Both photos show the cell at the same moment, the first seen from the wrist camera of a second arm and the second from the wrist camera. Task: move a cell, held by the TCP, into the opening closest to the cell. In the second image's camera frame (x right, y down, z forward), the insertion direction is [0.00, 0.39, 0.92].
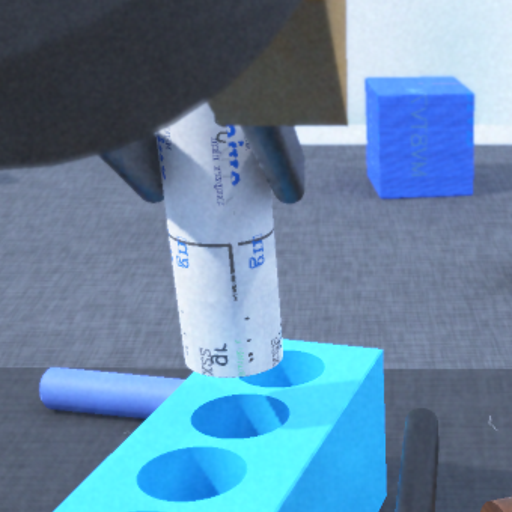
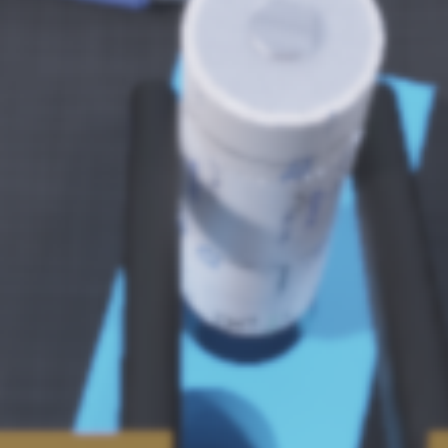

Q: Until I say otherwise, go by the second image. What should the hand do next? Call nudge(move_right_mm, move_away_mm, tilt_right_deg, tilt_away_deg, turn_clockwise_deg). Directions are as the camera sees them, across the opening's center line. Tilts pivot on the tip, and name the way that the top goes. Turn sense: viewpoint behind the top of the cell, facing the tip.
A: nudge(0.0, -0.3, 0, 0, 0)
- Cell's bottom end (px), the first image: [234, 358]
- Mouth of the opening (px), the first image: [240, 415]
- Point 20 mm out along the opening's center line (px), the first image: [230, 321]
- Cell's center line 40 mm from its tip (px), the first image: [213, 146]
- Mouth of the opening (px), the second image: [245, 298]
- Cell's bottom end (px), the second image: [249, 266]
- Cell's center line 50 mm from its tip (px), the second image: [273, 102]
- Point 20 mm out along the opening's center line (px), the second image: [252, 248]
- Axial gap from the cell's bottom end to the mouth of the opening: 0.0122 m
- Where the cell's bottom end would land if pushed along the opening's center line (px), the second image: [245, 296]
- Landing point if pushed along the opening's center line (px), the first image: [240, 414]

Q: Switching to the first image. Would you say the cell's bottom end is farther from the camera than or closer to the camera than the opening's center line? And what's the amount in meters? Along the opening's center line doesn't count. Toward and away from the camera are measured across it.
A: Farther, 0.0003 m
